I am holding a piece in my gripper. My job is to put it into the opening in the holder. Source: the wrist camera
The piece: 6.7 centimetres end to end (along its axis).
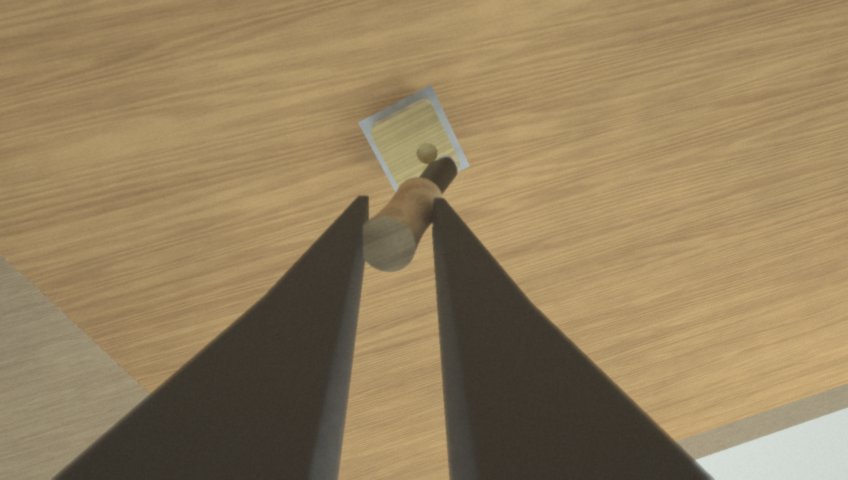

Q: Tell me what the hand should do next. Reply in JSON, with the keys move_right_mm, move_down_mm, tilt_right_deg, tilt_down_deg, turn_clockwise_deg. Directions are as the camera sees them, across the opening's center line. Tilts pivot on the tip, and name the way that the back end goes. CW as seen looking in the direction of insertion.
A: {"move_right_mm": -4.0, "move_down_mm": 2.6, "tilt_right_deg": 16, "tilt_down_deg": 0, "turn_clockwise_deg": 0}

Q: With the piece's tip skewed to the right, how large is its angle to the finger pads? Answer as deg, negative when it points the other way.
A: 14
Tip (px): [445, 165]
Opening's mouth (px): [427, 153]
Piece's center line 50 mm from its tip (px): [406, 217]
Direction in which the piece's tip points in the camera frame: [0.22, -0.36, 0.91]
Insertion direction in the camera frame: [-0.06, -0.37, 0.93]

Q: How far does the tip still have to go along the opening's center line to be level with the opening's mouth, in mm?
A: Unclear from nearly end-on: roughly 20 to 42 mm. A side view would settle it.
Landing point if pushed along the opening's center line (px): [438, 146]
